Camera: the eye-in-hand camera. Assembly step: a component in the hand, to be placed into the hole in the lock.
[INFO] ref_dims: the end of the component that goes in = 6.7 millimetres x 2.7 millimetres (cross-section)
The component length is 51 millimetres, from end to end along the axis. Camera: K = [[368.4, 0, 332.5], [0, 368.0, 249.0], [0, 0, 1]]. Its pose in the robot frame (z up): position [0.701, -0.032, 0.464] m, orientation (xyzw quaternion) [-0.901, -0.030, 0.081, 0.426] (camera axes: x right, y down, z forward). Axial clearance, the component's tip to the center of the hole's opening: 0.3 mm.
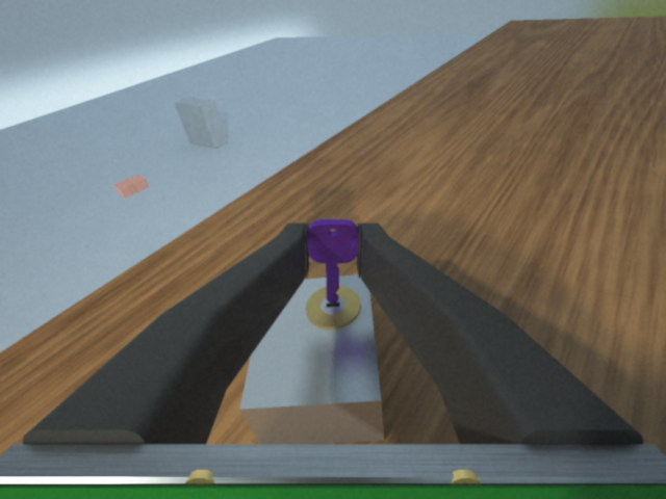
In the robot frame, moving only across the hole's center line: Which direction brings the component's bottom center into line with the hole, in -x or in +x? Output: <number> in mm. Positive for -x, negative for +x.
-0.1
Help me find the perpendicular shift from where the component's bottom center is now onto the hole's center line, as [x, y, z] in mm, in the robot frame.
[0.1, -1.7, 0.0]
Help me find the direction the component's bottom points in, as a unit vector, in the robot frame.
[-0.12, 0.00, -0.99]
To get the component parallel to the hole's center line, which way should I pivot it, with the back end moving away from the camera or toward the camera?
Away
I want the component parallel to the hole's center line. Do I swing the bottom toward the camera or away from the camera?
Toward
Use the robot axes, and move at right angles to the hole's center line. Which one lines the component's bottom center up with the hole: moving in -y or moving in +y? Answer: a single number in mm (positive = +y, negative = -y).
-1.7
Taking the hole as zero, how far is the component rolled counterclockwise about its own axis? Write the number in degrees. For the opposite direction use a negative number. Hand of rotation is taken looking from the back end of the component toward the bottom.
0
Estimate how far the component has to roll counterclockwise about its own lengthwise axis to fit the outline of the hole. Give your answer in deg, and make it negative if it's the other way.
0
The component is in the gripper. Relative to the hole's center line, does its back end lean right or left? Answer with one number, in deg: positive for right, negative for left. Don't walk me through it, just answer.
7
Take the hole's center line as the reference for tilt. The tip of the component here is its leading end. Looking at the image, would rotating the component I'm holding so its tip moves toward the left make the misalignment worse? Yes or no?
Yes
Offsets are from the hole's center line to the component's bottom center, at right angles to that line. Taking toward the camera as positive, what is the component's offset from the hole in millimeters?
-1.7 mm
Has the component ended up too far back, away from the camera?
Yes
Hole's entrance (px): x=332, y=304
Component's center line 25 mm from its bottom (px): x=332, y=266
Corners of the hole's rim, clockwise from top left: x=326, y=303, x=339, y=302, x=339, y=306, x=326, y=307
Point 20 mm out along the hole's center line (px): x=327, y=276
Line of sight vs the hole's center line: 43 degrees
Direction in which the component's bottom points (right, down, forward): [0.00, 0.77, 0.64]
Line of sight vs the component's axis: 42 degrees
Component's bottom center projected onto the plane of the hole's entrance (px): x=333, y=302
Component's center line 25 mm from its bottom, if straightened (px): x=326, y=265
